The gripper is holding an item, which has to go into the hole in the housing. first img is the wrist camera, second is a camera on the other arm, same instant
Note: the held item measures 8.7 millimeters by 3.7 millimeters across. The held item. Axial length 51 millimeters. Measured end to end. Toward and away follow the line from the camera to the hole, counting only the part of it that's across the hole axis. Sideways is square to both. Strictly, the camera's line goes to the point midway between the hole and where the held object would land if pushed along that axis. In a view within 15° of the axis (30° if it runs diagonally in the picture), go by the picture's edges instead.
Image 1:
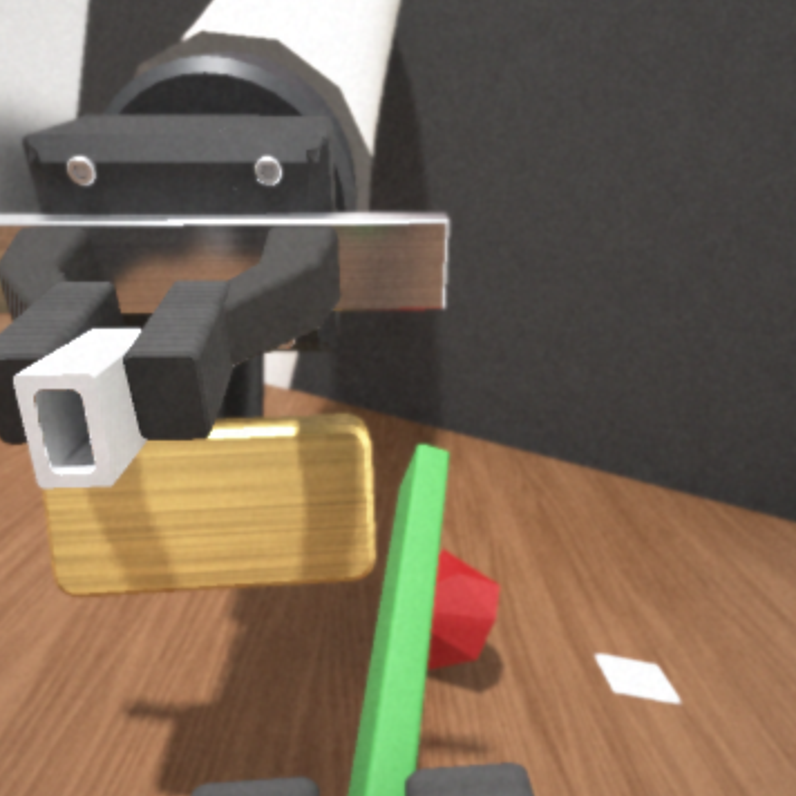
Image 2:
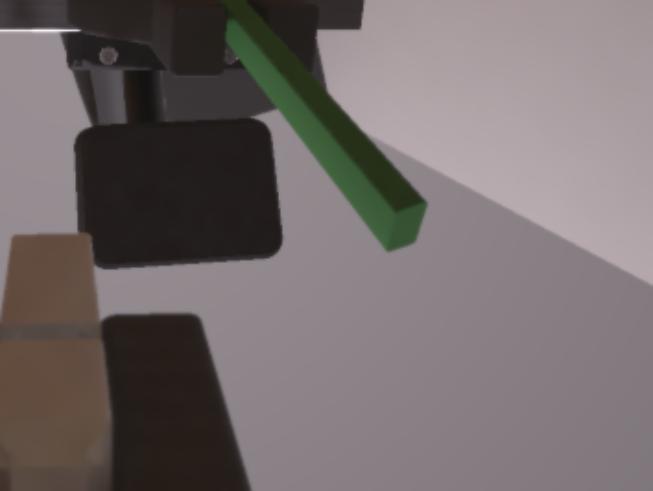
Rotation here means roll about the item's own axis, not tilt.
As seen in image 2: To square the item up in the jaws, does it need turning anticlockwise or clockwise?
clockwise
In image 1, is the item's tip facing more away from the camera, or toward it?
away
